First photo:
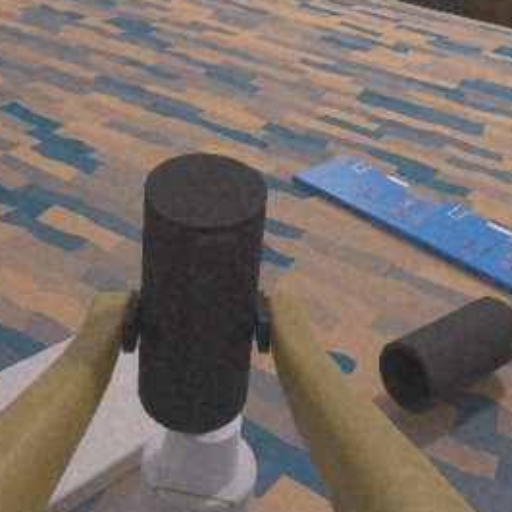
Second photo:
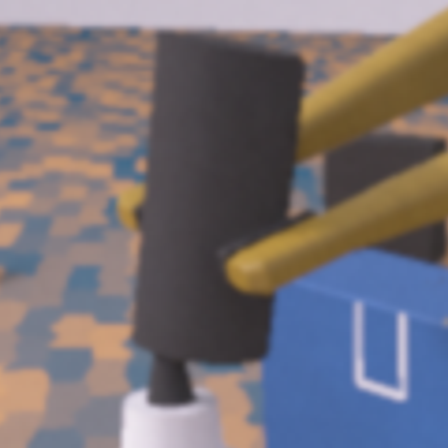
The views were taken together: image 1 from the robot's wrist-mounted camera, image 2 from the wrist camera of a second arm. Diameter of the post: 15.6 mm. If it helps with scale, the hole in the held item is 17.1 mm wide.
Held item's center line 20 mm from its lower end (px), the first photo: (198, 306)
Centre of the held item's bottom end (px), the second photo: (200, 346)
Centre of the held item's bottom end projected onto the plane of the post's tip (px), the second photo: (201, 356)
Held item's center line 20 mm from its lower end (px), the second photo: (213, 218)
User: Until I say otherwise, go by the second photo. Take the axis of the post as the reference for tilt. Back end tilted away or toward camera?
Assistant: away
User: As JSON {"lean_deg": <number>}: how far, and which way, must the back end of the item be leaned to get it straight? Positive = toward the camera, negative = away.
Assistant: {"lean_deg": 1.6}
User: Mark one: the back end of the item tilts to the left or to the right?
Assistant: right
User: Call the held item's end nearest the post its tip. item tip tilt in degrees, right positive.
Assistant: -8.3
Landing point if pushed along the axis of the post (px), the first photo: (191, 395)
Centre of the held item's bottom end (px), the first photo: (192, 388)
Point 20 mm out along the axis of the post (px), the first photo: (221, 294)
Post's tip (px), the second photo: (168, 356)
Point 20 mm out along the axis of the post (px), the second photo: (160, 228)
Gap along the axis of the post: 1.6 mm
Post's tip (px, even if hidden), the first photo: (209, 384)
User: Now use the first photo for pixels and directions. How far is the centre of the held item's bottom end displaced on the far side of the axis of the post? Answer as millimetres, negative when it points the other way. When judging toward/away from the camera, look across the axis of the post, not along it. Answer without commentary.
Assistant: -3.9
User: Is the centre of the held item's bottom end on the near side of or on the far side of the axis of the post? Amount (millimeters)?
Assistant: Near side, 3.9 mm
